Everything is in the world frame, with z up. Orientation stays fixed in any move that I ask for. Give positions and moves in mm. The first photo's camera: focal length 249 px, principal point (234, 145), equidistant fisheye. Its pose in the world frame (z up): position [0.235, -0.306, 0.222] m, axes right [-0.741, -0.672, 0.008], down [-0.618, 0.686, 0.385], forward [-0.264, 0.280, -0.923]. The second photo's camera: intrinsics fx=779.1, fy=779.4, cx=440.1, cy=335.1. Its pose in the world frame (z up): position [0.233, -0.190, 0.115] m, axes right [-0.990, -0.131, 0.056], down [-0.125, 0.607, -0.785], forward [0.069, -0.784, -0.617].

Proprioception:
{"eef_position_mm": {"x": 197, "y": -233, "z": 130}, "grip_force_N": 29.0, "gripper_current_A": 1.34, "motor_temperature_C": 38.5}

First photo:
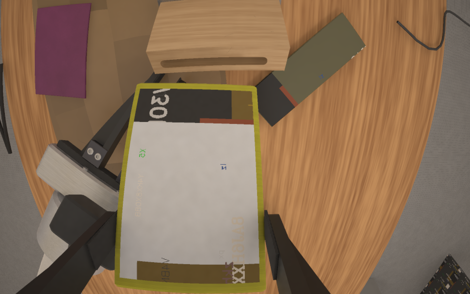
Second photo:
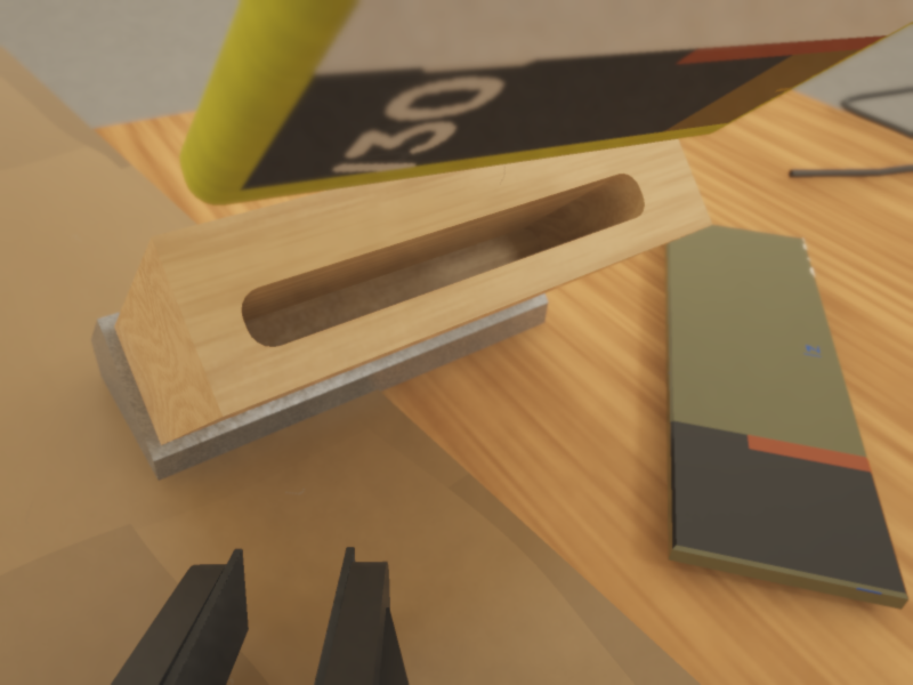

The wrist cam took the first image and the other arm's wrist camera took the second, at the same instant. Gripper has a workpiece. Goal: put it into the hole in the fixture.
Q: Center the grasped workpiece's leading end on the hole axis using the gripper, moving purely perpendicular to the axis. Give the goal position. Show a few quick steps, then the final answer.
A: Now at {"x": 197, "y": -233, "z": 130}
Move by {"x": -10, "y": -2, "z": -6}
x: 197 - 10 = 187
y: -233 - 2 = -235
z: 130 - 6 = 124
Answer: {"x": 187, "y": -235, "z": 124}
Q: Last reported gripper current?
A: 1.34 A
